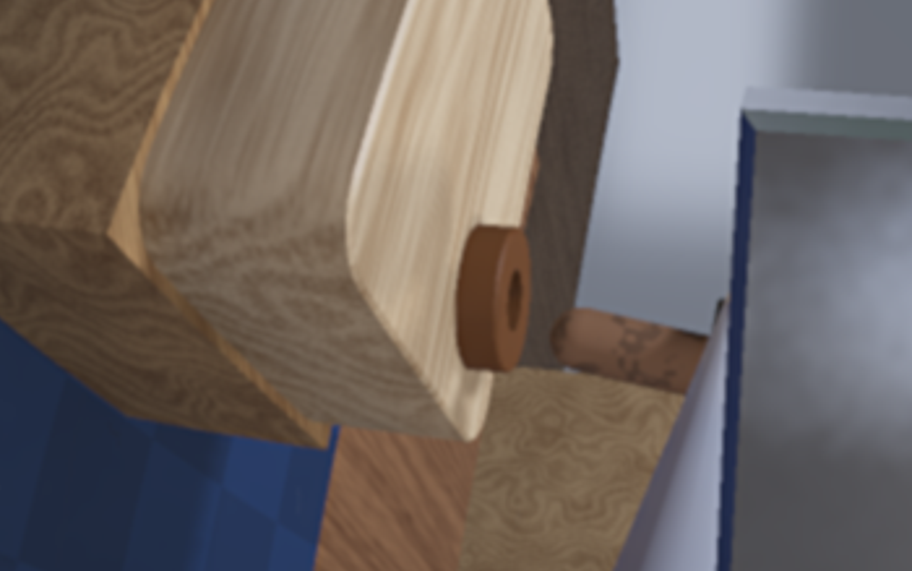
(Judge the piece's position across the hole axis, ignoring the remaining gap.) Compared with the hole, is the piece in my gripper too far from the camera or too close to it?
It's too close to the camera.

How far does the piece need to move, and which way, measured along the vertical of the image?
4 mm toward the top

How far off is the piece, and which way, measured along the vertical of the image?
4 mm toward the bottom

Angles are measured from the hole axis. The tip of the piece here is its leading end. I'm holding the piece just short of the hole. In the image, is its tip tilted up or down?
Up

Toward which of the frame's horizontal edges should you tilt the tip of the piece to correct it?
Toward the bottom edge

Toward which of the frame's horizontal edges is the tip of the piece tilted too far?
Toward the top edge
